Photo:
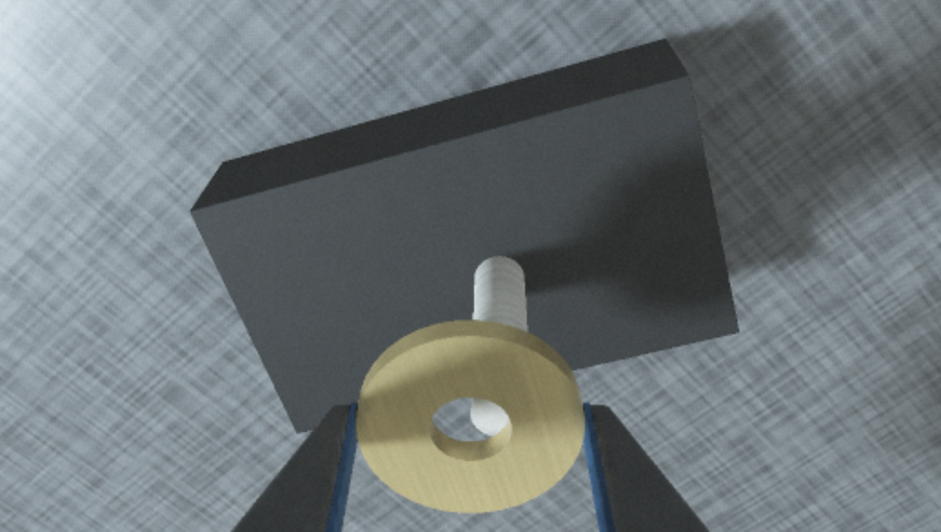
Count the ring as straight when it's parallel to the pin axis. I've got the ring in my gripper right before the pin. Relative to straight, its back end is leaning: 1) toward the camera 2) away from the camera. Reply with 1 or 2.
2
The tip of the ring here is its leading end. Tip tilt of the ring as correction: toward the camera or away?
As correction, the tip should be tilted 2° away from the camera.
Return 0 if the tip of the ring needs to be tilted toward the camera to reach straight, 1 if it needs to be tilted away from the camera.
1
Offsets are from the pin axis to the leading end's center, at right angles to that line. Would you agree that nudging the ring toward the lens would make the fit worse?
Yes
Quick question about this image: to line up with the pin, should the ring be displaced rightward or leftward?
It should be displaced rightward.
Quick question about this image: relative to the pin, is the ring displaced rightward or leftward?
It's displaced leftward.
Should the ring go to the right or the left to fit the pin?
It should go to the right.
